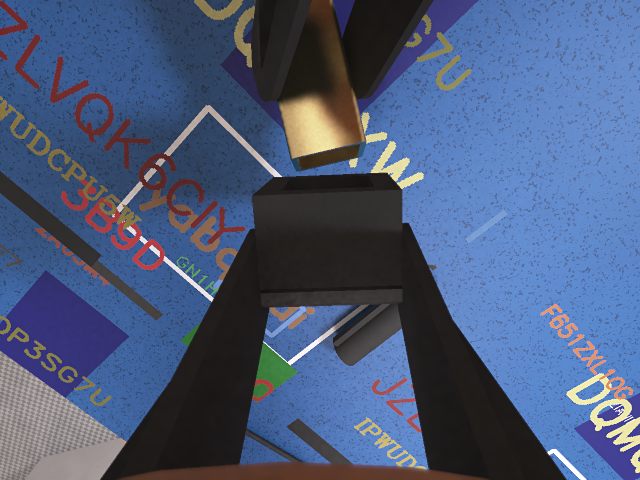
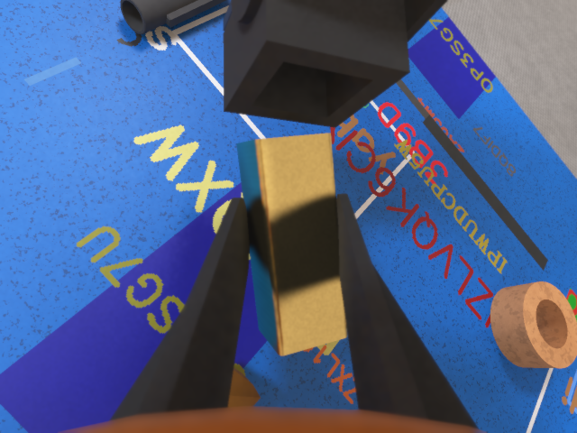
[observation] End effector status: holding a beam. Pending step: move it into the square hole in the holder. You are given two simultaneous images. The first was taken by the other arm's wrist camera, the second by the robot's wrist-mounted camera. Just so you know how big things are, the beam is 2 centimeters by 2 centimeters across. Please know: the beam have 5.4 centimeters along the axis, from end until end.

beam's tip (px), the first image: [329, 157]
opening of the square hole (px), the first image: [328, 182]
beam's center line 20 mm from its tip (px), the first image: [312, 87]
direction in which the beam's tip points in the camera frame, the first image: [0.23, 0.97, -0.02]
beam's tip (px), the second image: [281, 138]
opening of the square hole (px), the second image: [308, 93]
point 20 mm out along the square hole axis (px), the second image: [312, 179]
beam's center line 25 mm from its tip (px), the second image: [291, 231]
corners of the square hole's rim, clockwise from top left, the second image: [283, 61], [373, 80], [327, 117], [251, 105]
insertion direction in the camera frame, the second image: [-0.03, -0.99, 0.16]
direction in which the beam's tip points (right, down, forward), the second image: [-0.10, -0.98, -0.16]
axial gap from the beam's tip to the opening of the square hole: 4.5 mm
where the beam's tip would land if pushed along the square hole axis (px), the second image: [281, 122]
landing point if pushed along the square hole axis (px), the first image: [329, 174]
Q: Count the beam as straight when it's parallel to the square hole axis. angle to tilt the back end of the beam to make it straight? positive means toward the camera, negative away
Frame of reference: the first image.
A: +16°
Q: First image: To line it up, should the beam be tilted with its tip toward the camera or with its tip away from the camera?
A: Tilt it 16° with its tip away from the camera.
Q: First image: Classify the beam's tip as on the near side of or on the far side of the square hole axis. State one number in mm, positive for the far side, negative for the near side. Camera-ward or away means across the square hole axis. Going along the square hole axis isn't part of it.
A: 17.0
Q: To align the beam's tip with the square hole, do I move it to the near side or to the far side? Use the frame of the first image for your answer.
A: near side
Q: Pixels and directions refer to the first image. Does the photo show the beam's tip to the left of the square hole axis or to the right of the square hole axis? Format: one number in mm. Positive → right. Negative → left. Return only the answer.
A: 0.4
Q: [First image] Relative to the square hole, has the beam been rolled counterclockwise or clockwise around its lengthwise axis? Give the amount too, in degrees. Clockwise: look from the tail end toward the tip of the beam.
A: counterclockwise, 3°
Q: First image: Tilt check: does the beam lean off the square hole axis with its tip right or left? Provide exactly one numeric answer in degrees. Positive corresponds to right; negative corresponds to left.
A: 11
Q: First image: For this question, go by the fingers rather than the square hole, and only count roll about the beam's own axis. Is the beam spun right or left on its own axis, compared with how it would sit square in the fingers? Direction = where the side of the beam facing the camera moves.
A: left
